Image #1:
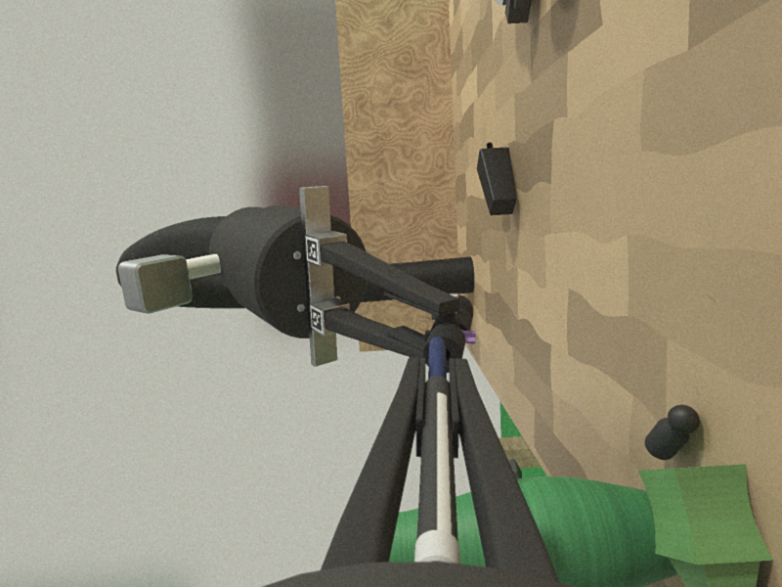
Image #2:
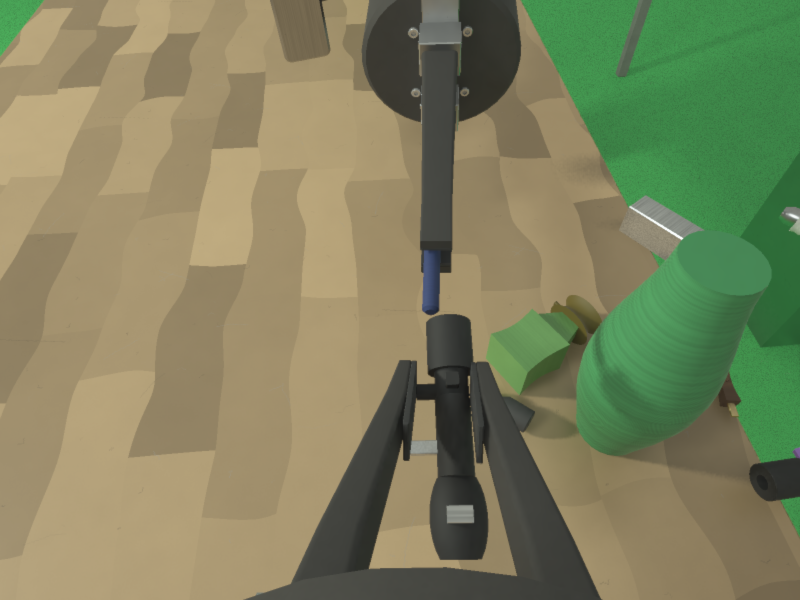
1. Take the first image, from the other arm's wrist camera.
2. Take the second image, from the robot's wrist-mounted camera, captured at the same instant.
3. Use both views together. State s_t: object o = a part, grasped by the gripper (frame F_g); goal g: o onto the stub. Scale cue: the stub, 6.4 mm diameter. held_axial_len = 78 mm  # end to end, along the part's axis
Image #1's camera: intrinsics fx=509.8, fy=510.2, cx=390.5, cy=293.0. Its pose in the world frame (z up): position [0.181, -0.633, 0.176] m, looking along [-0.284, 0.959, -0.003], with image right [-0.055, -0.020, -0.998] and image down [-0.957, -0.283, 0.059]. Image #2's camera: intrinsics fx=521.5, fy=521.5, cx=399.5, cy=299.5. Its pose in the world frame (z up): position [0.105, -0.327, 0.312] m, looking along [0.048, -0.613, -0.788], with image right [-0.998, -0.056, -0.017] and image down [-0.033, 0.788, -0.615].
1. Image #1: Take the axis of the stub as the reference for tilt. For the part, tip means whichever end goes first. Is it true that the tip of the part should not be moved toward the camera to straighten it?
Yes
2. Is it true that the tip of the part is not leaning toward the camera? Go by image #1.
No
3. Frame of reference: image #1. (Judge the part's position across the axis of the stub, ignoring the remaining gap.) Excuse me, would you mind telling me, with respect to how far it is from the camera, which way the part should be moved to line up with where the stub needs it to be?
Nearer the camera
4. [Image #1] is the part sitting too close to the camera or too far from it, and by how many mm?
too far from the camera, 6.5 mm
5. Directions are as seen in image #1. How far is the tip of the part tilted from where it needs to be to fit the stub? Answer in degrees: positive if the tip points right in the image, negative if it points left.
-7°
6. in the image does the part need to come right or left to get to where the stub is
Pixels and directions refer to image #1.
left
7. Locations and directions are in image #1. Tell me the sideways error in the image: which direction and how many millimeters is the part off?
Right, 2.0 mm
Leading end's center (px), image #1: (442, 355)
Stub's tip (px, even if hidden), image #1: (437, 343)
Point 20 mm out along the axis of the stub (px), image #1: (437, 325)
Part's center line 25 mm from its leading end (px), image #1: (448, 336)
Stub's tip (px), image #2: (430, 312)
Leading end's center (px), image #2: (448, 322)
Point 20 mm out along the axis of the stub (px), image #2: (429, 362)
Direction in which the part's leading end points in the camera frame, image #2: [-0.01, -0.91, 0.42]
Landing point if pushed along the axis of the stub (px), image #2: (448, 315)
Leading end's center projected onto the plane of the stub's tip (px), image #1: (442, 357)
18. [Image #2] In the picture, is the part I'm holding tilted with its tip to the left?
Yes
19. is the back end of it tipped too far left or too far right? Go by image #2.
right
